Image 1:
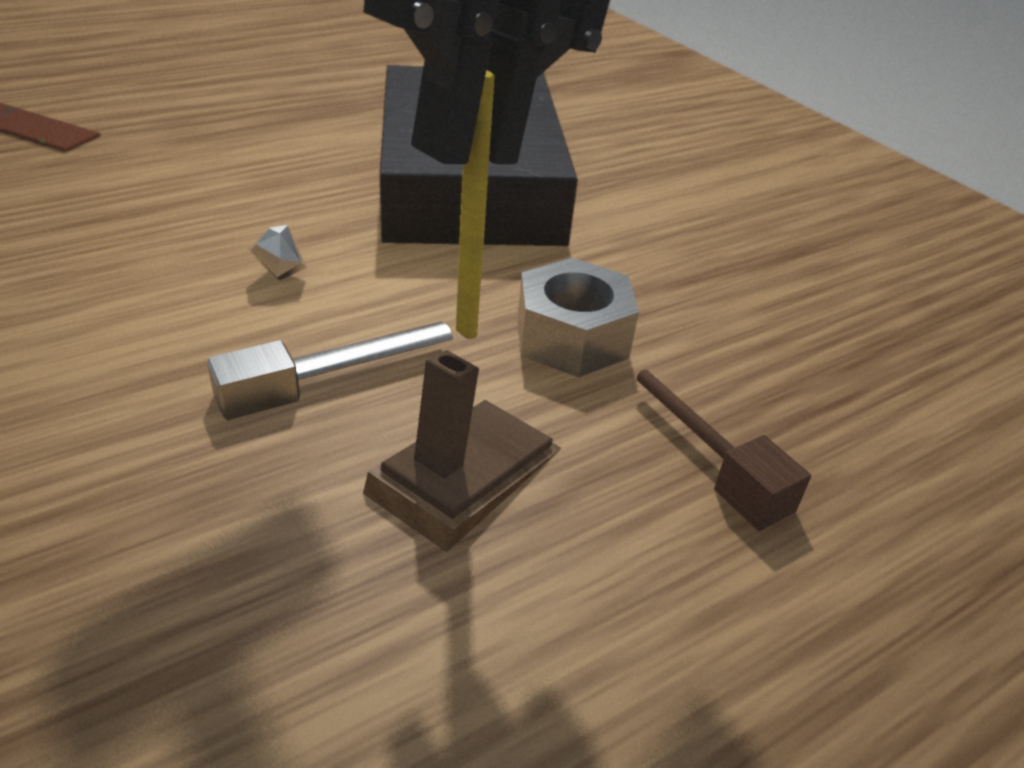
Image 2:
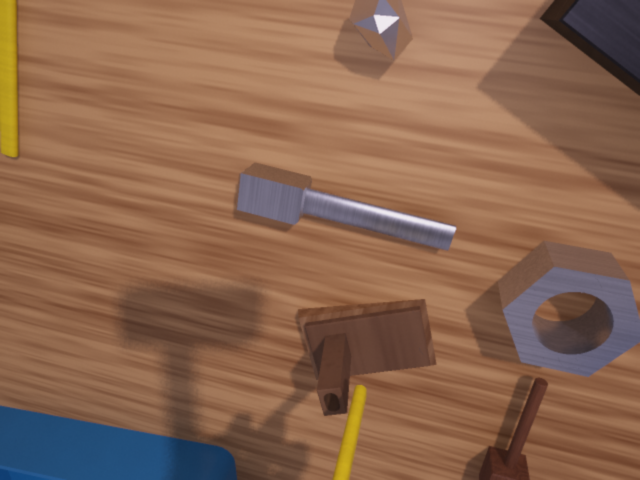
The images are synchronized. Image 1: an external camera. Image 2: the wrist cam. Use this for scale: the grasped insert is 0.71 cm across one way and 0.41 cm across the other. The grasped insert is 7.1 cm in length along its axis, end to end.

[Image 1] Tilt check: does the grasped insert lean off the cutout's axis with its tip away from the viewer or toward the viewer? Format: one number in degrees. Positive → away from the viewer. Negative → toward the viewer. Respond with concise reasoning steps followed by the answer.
If it were straight, the grasped insert would be seen about 60° from end-on
It's seen about 54° from end-on
Its tail end leans 60 - 54 = 6° toward the viewer, so its tip points away from the viewer
Answer: 6

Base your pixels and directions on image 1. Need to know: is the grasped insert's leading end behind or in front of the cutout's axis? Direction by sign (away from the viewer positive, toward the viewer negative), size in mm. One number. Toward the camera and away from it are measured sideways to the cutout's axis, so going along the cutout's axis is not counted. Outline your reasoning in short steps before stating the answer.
Image 1: tip at [466, 332], cutout at [452, 363]
Image 2: tip at [360, 392], cutout at [331, 402]
Let g be the gap along the axis, d the offset away from image 1's camera, and s the offset to the right in image 1
s ≈ 2.4 mm
In image 1 it looks 8.8 mm out along the axis: 0.84 g + 0.54 d = 8.8
In image 2 it looks -4.4 mm out along the axis: 0.66 g - 0.61 d + 0.45 s = -4.4
Solving: g = 2.8 mm, d = 12.0 mm
Answer: 12.0

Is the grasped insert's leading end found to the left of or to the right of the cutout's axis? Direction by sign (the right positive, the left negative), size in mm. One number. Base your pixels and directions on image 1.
2.4

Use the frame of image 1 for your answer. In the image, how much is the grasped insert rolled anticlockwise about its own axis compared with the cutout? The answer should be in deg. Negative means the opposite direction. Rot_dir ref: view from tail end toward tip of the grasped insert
-13

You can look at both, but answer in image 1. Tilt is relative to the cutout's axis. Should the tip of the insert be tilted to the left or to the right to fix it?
The tip should be tilted to the left.

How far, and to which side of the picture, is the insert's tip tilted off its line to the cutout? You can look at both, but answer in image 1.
4° to the right
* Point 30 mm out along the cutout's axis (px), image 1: [467, 260]
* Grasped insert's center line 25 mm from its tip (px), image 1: [470, 253]
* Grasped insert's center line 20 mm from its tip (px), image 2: [350, 438]
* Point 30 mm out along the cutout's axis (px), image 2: [323, 473]
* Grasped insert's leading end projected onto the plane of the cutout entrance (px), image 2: [360, 387]
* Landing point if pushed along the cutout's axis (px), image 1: [465, 341]
